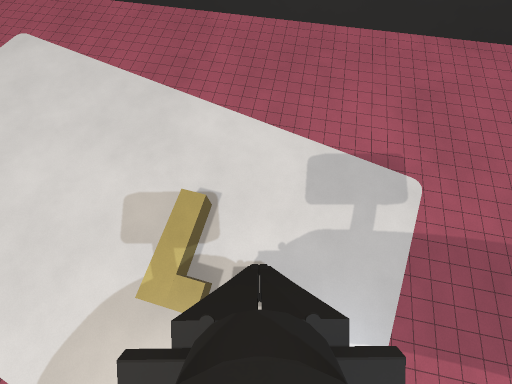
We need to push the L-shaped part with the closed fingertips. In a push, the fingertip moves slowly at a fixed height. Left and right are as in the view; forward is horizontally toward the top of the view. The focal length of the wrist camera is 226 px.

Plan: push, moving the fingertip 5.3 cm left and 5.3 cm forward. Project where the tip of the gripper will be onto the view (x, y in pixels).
(190, 204)

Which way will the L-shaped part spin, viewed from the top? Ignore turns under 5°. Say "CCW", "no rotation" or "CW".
CCW
